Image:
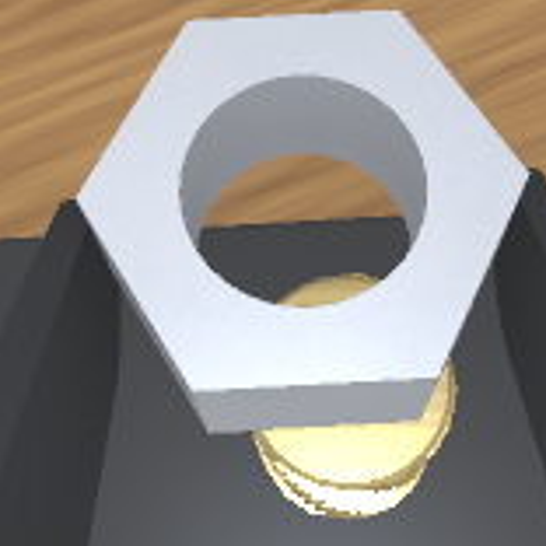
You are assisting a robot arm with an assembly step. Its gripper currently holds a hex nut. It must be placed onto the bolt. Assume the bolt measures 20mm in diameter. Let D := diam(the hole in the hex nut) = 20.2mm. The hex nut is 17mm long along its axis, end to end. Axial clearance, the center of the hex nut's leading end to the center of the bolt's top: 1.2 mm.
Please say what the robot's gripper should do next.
Swing the hex nut's tail end 3° toward the bottom of the picture, pivoting on its leading end. Move the hex nut 4 mm to the right and 11 mm toward the bottom of the picture. Then guide it straight on.
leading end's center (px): (304, 252)
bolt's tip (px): (348, 377)
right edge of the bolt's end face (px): (448, 377)
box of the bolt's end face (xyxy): [249, 279, 448, 482]
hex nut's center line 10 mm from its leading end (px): (303, 215)
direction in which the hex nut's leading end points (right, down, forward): [0.01, 0.46, 0.89]
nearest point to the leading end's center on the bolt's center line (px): (348, 375)
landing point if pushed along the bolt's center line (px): (304, 256)
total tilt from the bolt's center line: 3°
